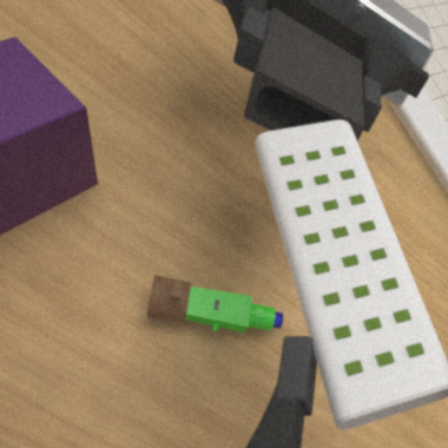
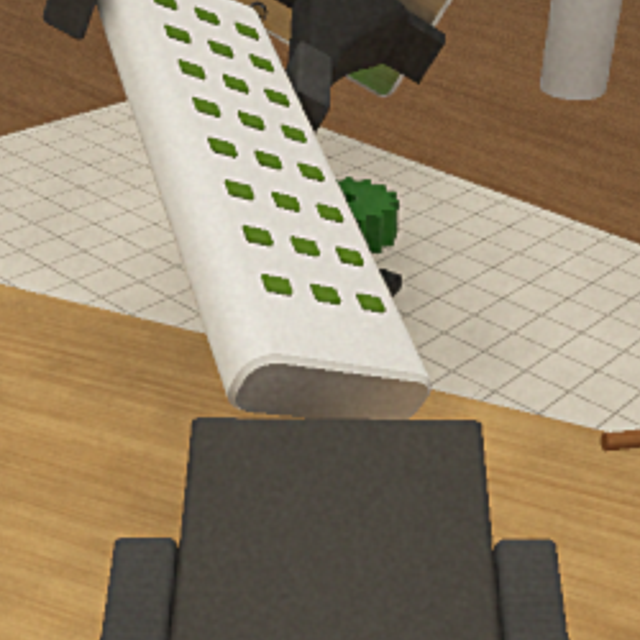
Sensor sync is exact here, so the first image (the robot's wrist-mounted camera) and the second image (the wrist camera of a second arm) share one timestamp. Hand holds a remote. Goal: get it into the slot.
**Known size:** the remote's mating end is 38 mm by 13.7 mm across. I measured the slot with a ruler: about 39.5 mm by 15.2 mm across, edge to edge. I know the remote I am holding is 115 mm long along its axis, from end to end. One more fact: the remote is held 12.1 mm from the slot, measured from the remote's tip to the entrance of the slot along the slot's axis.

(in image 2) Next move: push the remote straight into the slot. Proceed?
No. Tilt the remote's tail end 18° right, pivoting on its tip. Turn it 29° clockwise, as seen from its tail end. Then slide it straight in.
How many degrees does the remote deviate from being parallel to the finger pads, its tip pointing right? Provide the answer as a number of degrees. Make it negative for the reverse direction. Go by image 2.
+19
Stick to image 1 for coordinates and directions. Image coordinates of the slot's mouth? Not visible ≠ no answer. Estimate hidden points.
(305, 122)
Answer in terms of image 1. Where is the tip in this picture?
(304, 139)
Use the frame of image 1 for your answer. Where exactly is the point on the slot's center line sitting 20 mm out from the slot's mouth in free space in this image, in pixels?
(302, 151)
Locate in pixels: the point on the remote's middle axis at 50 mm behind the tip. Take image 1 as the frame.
(339, 238)
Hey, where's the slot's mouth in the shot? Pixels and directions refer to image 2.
(337, 457)
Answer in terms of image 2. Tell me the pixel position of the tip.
(336, 396)
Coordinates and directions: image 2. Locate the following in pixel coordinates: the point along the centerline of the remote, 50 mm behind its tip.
(257, 201)
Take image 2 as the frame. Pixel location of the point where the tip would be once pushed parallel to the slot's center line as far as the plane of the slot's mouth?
(336, 456)
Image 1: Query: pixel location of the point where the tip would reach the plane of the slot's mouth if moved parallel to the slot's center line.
(306, 122)
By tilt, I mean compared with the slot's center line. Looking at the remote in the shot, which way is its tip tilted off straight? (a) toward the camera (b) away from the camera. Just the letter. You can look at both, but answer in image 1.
a
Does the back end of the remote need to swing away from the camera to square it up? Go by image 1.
No
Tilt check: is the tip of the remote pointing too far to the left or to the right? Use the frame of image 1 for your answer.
left
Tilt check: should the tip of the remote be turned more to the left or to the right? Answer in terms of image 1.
right
